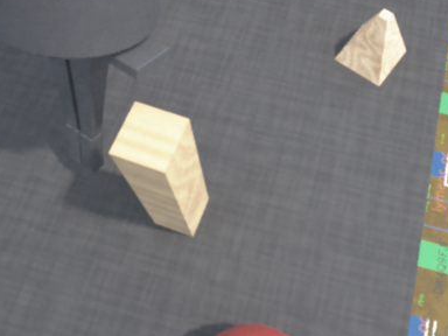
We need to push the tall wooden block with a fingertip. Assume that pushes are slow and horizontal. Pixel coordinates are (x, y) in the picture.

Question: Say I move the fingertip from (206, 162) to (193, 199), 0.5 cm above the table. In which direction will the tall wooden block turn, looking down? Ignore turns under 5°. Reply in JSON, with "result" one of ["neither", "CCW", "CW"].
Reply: {"result": "CW"}
